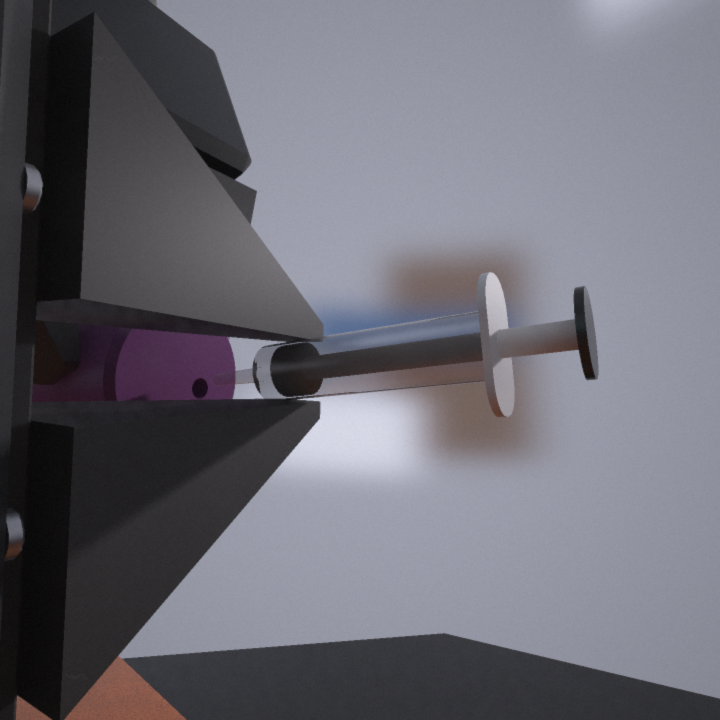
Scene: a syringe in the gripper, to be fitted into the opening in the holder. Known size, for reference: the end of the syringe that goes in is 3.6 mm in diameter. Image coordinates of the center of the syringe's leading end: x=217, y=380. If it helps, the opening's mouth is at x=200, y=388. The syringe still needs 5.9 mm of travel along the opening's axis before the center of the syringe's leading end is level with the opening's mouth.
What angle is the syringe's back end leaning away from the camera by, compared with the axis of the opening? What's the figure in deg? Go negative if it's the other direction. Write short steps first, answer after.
If it were straight, the syringe would be seen about 45° from end-on
It's seen about 45° from end-on
Its back end leans 45 - 45 = 0°
Answer: 0

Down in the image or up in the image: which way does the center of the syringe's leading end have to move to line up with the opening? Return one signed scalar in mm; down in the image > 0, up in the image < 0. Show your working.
Tip at x=217, y=380, opening at x=200, y=388
Gap along the axis ≈ 5.9 mm
Pushed straight in, it lands at x=200, y=379
Its miss has a component of 9.2 px up in the image
Scale that way ≈ 3.98 px/mm
Offset = 9.2 / 3.98 = 2.3 mm
Answer: +2.3

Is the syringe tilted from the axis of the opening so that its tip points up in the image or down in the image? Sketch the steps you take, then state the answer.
Tip at x=217, y=380
50 mm back along its center line: x=401, y=356
If it were straight, that would be at x=402, y=389
The difference has a component of 32.8 px up in the image
At about 5.03 px/mm, that's 32.8 / 5.03 = 6.5 mm
Its back end leans asin(6.5 / 50) = 7° that way, so its tip points down in the image
Answer: Down
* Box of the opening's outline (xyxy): [192, 378, 207, 398]
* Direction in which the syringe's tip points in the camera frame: [-0.87, 0.11, 0.49]
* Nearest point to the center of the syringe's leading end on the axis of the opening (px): x=217, y=389
